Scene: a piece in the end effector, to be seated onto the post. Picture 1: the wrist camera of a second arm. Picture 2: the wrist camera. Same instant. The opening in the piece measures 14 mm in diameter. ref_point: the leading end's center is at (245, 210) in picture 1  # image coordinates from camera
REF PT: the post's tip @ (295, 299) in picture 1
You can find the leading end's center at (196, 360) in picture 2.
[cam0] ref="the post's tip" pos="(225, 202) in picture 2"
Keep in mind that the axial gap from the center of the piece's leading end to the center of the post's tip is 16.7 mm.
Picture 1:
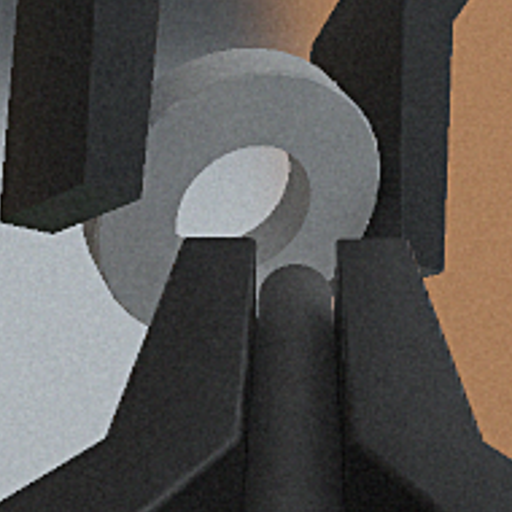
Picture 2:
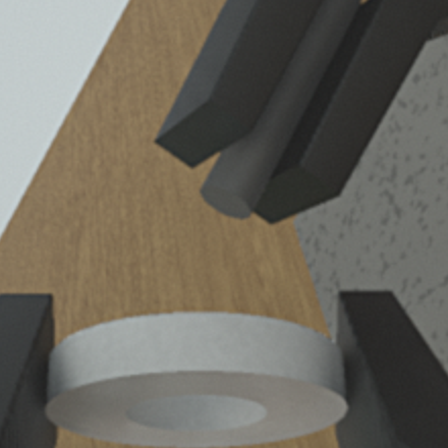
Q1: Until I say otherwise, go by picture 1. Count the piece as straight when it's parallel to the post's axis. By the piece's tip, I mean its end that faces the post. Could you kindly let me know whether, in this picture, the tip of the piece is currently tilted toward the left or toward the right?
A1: The tip is tilted toward the right.
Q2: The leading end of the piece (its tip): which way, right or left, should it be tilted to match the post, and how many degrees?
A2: Left, 25°
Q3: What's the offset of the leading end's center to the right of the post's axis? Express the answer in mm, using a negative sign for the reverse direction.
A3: -5.0
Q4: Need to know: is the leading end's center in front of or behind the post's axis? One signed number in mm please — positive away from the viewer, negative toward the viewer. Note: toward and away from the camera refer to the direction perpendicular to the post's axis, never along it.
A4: -0.8
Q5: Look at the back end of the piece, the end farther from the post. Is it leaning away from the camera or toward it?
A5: Toward it
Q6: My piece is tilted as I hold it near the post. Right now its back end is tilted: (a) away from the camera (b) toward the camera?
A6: b
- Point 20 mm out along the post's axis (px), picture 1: (296, 208)
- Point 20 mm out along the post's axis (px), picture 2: (137, 364)
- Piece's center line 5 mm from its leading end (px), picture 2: (196, 411)
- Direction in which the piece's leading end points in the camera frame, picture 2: [-0.01, -0.83, 0.55]
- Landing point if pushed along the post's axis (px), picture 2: (264, 225)
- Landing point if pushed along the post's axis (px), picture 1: (236, 286)
